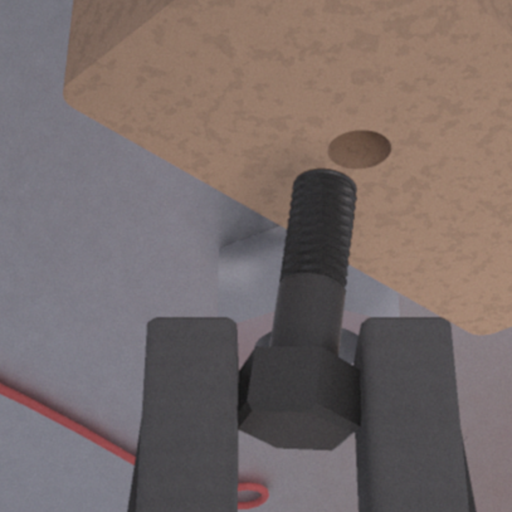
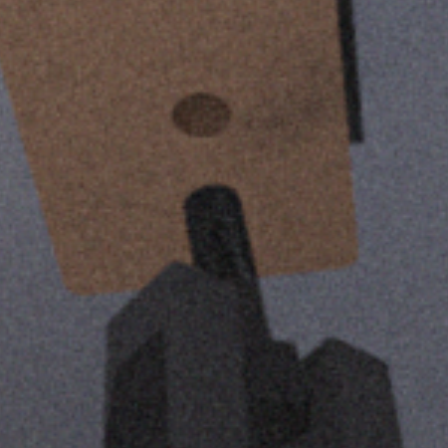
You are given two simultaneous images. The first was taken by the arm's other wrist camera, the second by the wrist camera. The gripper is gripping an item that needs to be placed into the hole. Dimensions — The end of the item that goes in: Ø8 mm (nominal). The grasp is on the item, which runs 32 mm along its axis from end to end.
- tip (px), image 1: (325, 185)
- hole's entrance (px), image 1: (359, 150)
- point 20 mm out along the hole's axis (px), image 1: (366, 285)
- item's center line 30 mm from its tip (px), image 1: (295, 416)
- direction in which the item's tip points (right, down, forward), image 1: [0.14, -0.89, 0.44]
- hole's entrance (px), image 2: (201, 115)
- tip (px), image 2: (211, 201)
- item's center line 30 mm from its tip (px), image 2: (254, 413)
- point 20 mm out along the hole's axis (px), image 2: (207, 229)
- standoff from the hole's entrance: 9 mm
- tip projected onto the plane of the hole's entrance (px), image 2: (208, 152)
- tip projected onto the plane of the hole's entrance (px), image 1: (323, 125)

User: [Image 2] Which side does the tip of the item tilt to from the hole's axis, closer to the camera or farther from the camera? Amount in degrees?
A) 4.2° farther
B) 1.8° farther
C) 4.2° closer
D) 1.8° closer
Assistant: C

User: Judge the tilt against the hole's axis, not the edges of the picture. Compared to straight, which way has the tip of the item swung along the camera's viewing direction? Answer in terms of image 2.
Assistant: Toward the camera

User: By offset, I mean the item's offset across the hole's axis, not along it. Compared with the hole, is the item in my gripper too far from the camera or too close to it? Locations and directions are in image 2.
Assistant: It's too far from the camera.

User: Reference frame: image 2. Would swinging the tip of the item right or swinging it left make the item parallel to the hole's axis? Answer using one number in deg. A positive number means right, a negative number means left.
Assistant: 6.6

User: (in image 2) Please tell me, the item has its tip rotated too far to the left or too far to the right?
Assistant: Too far to the left.

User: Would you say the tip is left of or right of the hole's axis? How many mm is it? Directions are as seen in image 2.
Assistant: right, 1 mm

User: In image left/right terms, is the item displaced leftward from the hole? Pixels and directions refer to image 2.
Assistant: No

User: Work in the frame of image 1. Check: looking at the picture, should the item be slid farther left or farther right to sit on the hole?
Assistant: Farther right

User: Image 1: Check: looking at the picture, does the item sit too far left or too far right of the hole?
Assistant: Too far left

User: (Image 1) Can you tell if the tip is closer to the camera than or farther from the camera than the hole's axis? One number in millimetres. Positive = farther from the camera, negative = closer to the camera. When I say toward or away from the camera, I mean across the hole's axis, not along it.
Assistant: -5

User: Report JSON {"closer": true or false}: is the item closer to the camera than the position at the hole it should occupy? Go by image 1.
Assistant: {"closer": true}
